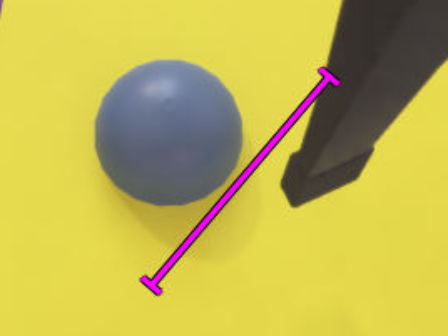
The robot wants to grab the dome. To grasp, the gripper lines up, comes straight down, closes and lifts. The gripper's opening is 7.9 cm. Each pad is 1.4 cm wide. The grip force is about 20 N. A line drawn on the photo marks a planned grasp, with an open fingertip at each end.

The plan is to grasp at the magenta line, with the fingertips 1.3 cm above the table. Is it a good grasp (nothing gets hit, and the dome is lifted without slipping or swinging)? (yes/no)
no
